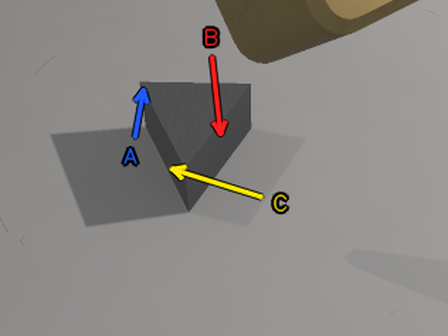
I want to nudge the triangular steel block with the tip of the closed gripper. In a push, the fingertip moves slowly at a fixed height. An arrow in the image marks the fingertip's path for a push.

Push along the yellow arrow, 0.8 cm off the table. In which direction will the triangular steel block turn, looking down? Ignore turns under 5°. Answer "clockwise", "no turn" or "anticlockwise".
clockwise
